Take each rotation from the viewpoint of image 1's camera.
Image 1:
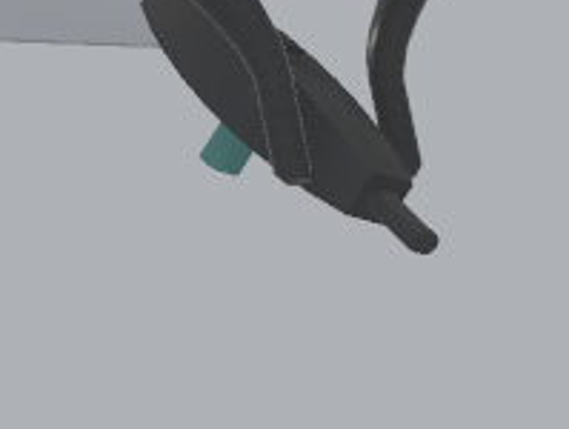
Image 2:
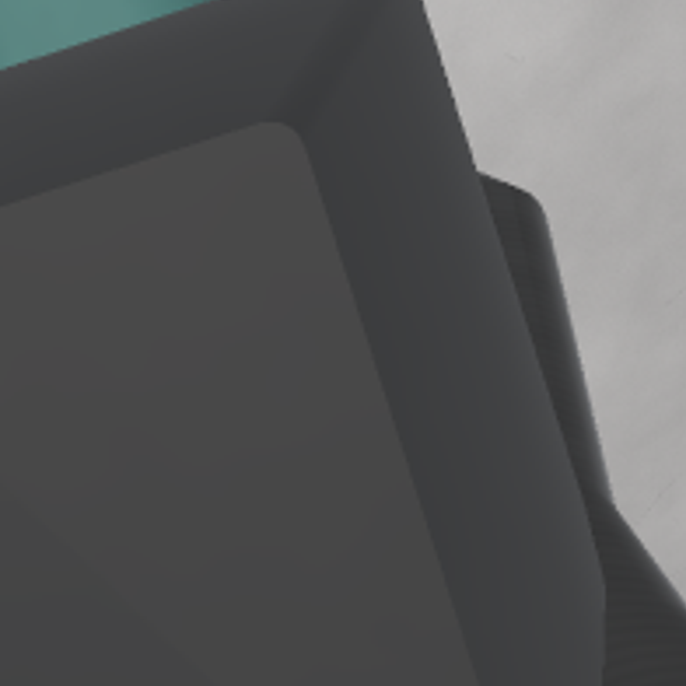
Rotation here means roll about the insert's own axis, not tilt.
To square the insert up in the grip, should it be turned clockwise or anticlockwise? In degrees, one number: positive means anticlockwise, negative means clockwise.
18.0
